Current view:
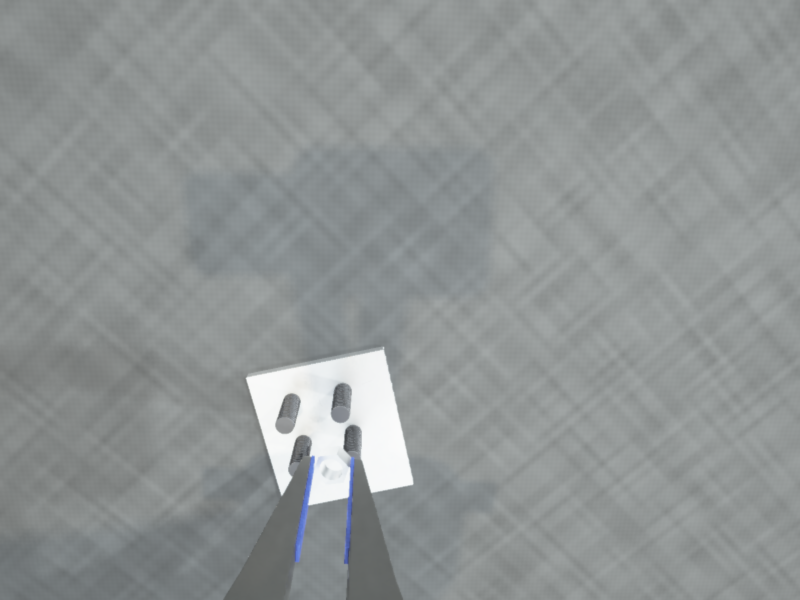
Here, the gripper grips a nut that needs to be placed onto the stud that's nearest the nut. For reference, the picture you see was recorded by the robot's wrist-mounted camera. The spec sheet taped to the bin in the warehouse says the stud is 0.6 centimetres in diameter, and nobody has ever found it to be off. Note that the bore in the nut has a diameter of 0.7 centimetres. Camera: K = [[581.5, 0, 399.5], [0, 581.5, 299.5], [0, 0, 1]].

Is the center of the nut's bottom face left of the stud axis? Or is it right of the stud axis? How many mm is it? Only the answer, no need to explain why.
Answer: 5.0 mm left
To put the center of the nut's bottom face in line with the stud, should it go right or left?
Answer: Right
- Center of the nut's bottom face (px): [335, 460]
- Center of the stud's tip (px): [351, 459]
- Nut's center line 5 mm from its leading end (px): [331, 469]
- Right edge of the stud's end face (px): [361, 460]
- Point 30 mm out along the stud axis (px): [347, 523]
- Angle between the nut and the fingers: 10 deg
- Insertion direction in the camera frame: [-0.05, -0.28, 0.96]
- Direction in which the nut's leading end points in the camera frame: [0.12, -0.28, 0.95]
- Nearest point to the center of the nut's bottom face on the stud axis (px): [351, 461]
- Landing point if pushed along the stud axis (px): [335, 458]
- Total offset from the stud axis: 5.0 mm
